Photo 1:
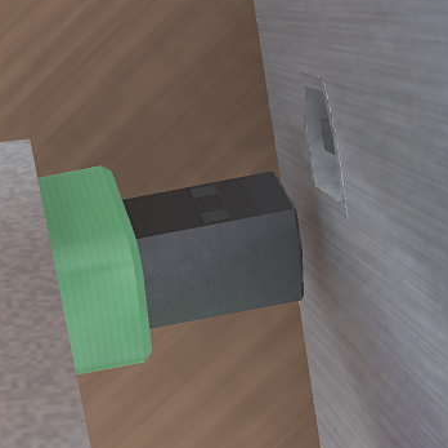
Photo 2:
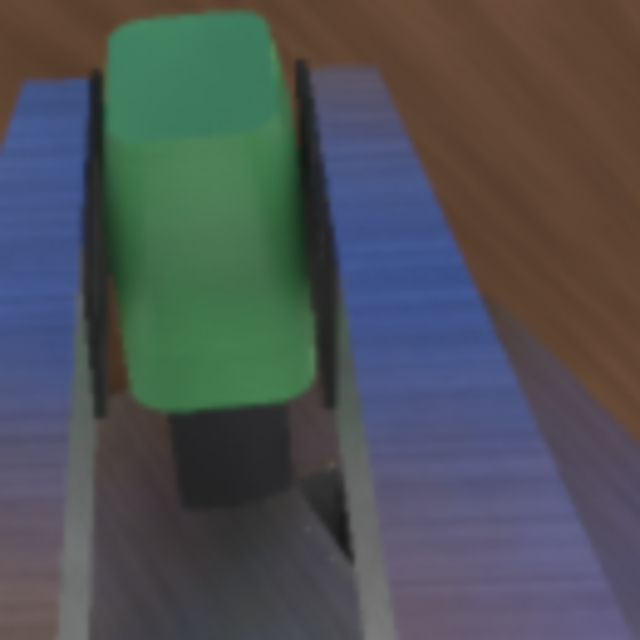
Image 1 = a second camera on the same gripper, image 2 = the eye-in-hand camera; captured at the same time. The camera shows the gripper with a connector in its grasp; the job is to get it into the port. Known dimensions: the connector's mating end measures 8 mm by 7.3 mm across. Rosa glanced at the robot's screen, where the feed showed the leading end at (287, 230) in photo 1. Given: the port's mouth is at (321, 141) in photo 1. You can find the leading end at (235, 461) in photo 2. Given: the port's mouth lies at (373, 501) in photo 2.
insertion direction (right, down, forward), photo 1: [0.98, -0.18, -0.09]
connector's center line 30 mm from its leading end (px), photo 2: (192, 95)
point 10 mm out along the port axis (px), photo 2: (364, 389)
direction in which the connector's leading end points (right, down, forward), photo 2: [0.11, 0.78, 0.61]
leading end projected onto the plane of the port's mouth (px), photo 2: (239, 484)
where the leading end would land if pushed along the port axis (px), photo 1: (316, 224)
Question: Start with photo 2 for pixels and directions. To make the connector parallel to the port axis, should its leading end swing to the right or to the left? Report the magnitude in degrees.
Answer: right, 1°
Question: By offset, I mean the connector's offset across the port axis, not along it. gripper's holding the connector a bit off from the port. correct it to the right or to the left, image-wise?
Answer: to the right
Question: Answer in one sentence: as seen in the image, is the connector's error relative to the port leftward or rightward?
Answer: Its error is leftward.
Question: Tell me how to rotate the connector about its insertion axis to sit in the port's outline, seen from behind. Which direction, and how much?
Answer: Counterclockwise, 23 degrees
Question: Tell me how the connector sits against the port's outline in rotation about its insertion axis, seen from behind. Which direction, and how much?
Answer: Clockwise, 23 degrees
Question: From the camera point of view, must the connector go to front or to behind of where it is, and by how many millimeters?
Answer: To front, 2.7 mm
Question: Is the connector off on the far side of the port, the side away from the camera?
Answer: Yes
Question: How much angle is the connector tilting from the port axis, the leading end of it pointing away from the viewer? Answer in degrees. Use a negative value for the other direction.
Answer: 2
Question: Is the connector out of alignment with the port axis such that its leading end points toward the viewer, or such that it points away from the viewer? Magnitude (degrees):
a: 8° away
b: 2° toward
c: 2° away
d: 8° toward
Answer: c
